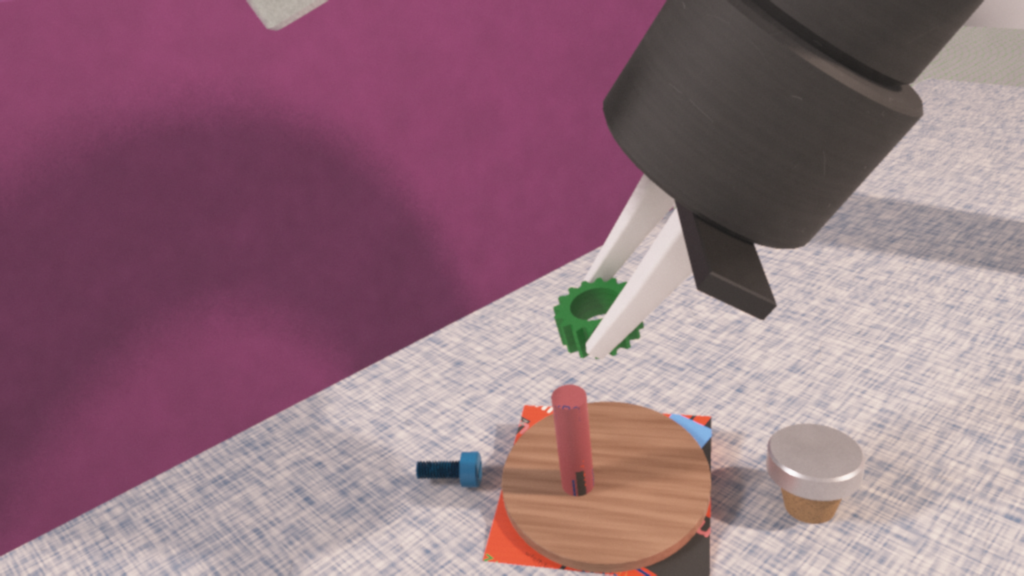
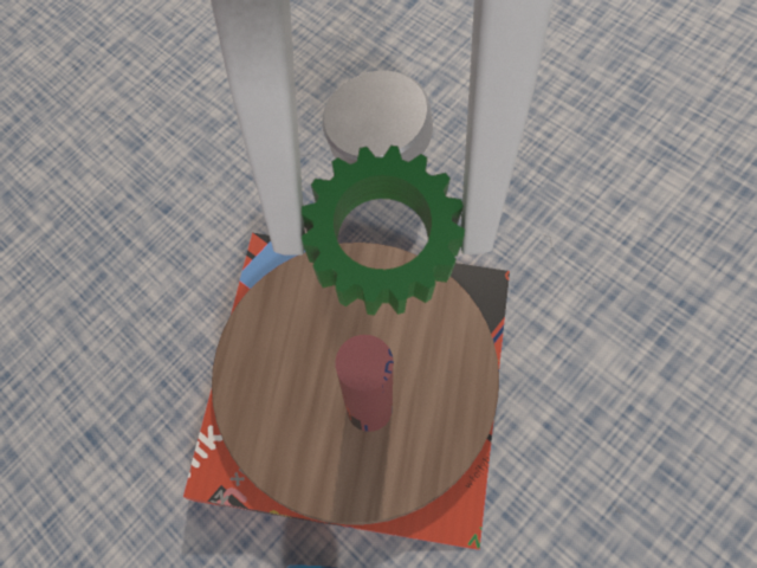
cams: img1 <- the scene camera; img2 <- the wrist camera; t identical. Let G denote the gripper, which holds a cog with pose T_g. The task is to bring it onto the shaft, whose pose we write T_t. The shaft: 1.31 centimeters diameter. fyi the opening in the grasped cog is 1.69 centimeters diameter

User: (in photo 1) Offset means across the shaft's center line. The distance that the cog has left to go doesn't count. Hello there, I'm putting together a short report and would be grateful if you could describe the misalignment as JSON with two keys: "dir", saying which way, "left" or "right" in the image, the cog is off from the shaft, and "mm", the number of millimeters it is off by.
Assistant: {"dir": "right", "mm": 13.7}

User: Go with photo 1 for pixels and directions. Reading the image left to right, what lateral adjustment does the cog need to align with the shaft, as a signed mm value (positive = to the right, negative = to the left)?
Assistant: -13.7 mm

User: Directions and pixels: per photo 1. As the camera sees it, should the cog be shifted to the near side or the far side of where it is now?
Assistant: the far side

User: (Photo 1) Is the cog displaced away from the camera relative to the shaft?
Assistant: No

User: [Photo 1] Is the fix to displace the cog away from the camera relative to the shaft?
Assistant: Yes

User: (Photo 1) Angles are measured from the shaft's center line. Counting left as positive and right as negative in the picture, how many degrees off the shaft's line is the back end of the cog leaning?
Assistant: 9°

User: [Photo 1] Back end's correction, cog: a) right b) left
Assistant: a
